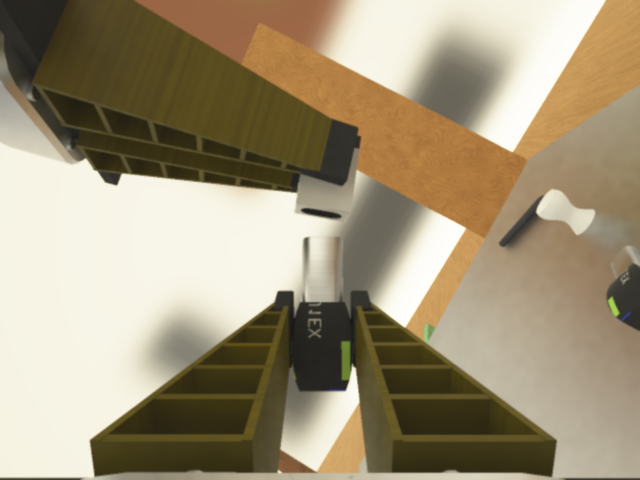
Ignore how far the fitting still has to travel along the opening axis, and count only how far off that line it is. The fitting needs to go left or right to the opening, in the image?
Left
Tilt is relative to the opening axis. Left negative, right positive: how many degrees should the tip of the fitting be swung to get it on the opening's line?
8.4°
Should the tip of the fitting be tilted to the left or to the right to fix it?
The tip should be tilted to the right.
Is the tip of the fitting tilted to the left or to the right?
The tip is tilted to the left.
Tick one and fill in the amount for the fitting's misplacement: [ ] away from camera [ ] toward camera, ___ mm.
Away from camera, 3.3 mm
